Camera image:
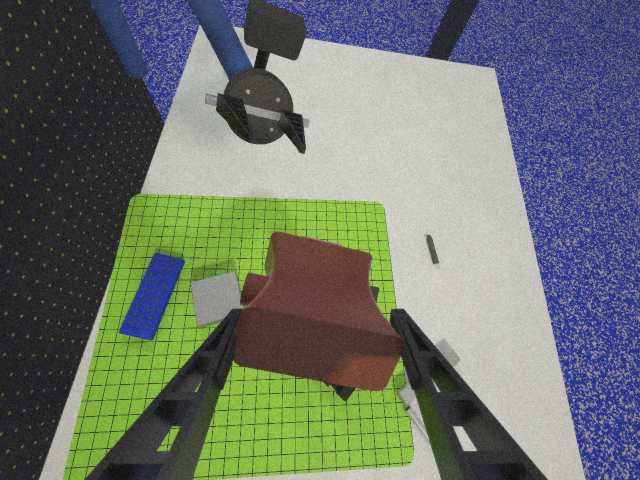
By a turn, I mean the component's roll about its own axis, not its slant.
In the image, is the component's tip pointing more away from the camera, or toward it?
away
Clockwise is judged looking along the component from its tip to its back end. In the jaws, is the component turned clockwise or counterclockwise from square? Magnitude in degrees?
counterclockwise, 15°
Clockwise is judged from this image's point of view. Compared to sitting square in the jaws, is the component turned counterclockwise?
no
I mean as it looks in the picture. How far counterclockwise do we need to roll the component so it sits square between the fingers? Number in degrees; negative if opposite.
15
